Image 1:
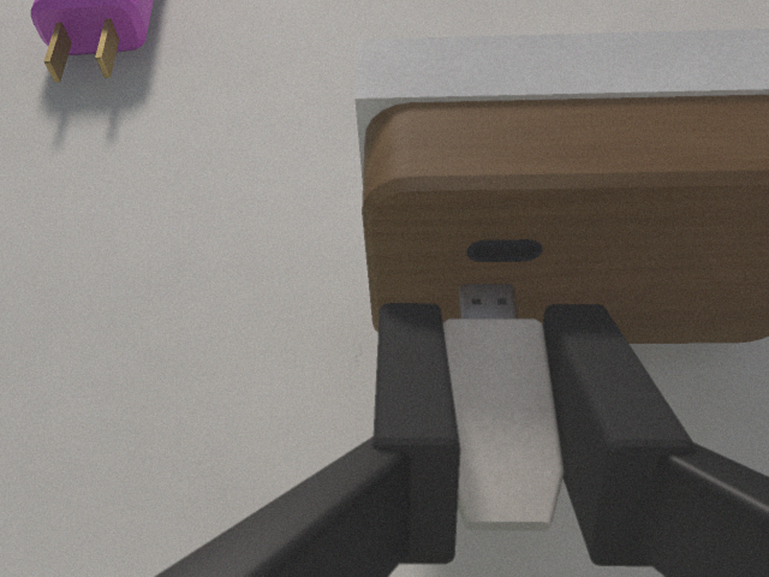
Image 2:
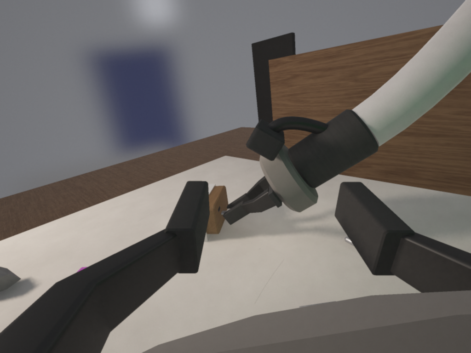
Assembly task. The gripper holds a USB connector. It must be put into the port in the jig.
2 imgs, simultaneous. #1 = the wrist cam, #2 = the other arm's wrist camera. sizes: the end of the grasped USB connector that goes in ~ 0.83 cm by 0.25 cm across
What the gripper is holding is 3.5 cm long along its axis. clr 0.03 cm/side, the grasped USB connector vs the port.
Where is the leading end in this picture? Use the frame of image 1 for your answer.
(486, 287)

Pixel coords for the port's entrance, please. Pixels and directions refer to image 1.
(504, 250)

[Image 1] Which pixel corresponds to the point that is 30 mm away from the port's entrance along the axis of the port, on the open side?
(526, 446)

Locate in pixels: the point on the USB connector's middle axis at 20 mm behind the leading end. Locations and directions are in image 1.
(498, 412)

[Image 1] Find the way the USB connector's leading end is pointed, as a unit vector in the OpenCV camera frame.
[0.01, -0.82, 0.57]

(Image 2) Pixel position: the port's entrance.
(219, 209)

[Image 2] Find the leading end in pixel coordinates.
(221, 212)

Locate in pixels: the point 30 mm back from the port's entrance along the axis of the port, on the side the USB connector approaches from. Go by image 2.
(241, 208)

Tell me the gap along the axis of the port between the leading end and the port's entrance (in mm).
3.4

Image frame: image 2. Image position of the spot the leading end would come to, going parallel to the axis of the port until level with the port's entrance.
(219, 212)

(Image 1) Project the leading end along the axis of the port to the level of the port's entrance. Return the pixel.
(484, 269)

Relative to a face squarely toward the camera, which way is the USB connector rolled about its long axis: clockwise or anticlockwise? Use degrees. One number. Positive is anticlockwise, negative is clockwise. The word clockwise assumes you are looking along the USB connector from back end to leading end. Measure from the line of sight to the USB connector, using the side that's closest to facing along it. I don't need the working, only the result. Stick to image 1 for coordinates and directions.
-9

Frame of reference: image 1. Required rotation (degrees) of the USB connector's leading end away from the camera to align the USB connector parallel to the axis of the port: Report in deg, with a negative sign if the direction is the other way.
0

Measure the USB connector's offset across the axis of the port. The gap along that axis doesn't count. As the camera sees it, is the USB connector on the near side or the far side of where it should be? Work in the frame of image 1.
the far side

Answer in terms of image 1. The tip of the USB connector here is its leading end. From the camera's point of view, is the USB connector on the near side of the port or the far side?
The far side.

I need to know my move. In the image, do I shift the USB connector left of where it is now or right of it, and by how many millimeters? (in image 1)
Right of it, 3.1 mm

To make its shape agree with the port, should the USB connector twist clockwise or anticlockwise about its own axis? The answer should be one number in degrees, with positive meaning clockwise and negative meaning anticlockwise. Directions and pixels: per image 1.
-2

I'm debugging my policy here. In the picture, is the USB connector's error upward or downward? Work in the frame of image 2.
Downward

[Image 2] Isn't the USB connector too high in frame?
No
